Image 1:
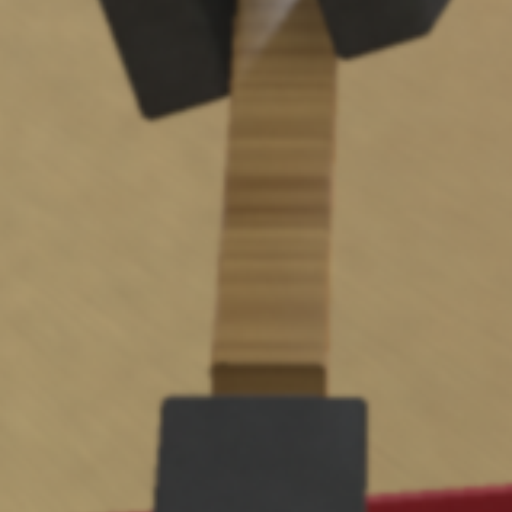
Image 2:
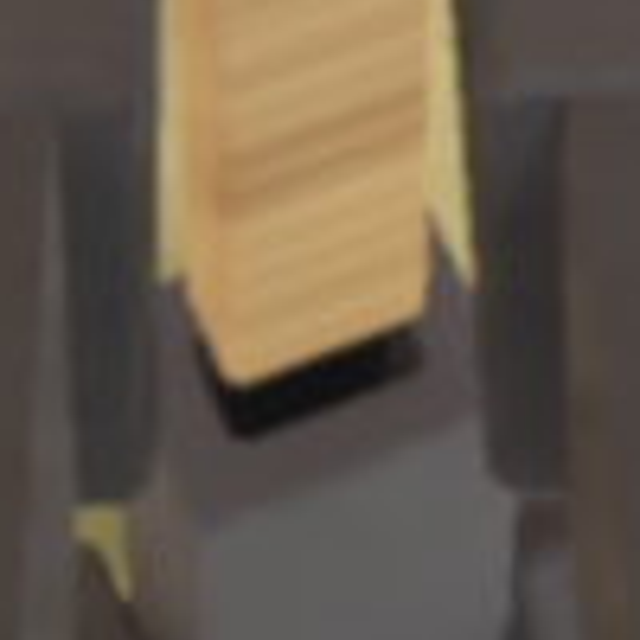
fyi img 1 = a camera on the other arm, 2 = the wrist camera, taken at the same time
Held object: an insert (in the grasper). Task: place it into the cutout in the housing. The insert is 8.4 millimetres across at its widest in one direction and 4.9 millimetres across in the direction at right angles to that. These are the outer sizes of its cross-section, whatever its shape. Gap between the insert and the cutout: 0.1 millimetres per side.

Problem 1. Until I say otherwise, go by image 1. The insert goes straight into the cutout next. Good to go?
Yes. It's lined up and straight, so guide it straight in.
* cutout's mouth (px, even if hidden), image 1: [266, 442]
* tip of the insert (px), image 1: [268, 385]
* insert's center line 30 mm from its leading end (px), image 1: [284, 102]
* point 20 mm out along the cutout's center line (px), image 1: [275, 239]
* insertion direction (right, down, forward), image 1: [-0.04, 0.80, -0.59]
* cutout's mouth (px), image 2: [308, 354]
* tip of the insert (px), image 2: [305, 293]
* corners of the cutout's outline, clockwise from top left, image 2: [184, 338], [381, 260], [432, 369], [233, 449]
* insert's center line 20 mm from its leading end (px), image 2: [302, 46]
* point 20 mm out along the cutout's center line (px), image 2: [302, 121]
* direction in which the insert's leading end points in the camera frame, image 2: [0.00, 0.60, 0.80]
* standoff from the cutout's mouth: 5.4 mm
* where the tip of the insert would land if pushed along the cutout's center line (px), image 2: [307, 352]
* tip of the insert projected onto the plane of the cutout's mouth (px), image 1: [266, 443]

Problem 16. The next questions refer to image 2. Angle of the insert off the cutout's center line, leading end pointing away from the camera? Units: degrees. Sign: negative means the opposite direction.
0
